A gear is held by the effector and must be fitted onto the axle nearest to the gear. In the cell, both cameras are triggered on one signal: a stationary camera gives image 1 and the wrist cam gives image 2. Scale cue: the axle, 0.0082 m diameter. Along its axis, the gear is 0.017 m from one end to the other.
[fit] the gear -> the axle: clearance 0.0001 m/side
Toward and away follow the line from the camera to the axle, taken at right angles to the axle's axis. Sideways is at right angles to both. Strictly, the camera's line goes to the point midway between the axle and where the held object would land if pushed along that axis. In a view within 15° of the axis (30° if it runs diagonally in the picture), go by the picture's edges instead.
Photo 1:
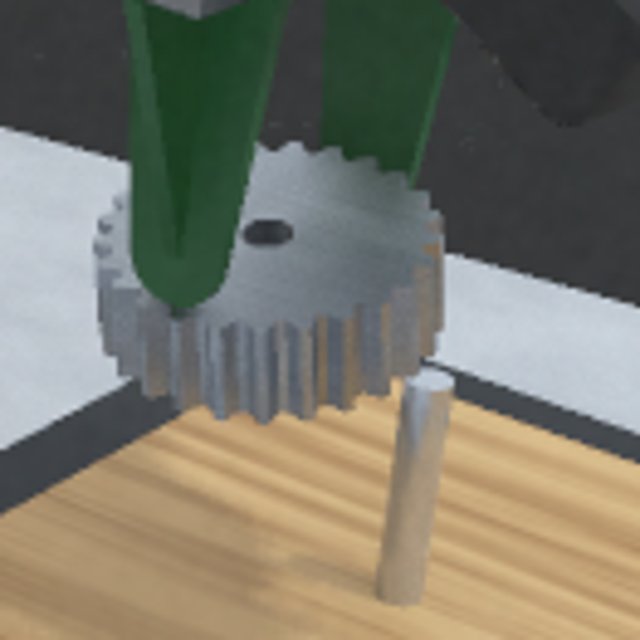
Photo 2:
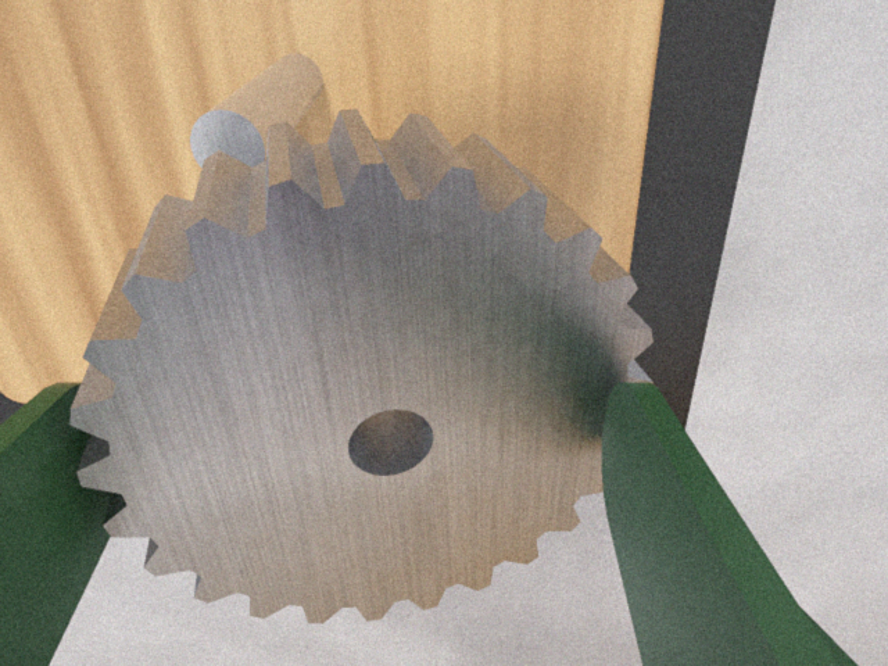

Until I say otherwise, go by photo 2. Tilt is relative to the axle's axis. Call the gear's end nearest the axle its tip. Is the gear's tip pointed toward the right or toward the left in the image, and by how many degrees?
Toward the left, 12°

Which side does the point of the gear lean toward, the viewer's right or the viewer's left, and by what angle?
The viewer's left, 12°

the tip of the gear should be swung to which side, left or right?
right

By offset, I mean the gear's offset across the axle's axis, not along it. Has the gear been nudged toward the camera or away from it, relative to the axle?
Away from it

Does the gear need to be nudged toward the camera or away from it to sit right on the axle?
Toward it

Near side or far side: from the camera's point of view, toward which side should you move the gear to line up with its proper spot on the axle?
Near side

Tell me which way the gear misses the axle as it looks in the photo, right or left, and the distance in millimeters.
Right, 23.6 millimeters

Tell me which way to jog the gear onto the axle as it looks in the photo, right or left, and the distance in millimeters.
Left, 23.6 millimeters

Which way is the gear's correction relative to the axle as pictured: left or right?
Left
